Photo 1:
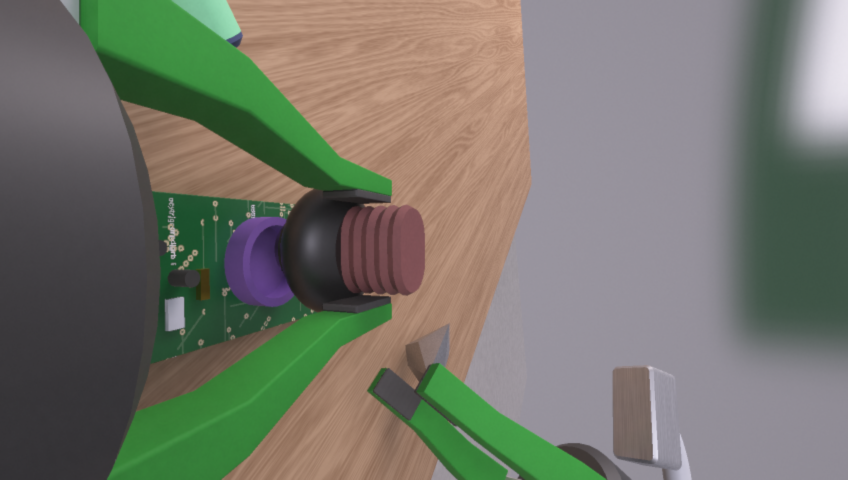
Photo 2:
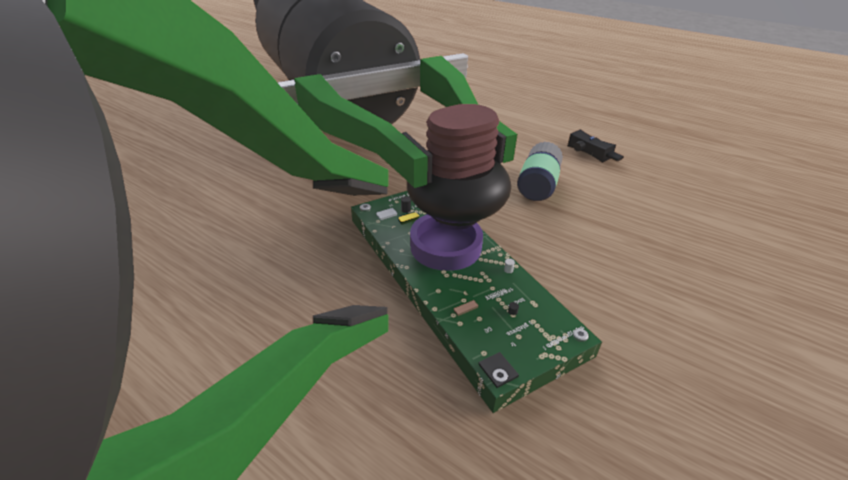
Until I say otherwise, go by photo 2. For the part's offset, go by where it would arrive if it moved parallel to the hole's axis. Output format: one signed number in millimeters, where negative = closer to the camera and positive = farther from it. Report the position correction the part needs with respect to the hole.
-3

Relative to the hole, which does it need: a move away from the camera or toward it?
toward

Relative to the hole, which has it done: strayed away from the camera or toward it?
away

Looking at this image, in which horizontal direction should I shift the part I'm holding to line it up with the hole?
To the left.

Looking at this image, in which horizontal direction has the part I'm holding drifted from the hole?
To the right.

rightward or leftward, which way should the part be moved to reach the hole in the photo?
leftward
